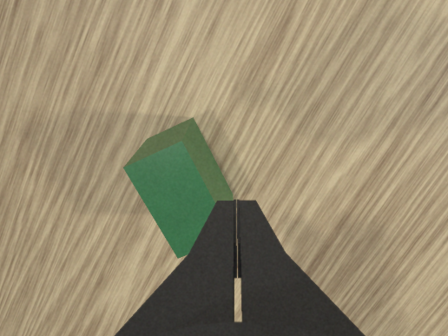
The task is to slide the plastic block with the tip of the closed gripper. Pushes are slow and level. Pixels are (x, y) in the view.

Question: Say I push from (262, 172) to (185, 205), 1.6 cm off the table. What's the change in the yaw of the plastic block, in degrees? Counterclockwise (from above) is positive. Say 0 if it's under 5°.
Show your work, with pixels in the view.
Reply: In the view, it goes mostly left.
The center of mass is at (186, 183). Projected to the push's height, it's at (188, 175).
The push's line passes below the center of mass.
Pushing left, below the center of mass, turns it clockwise.
Answer: -59
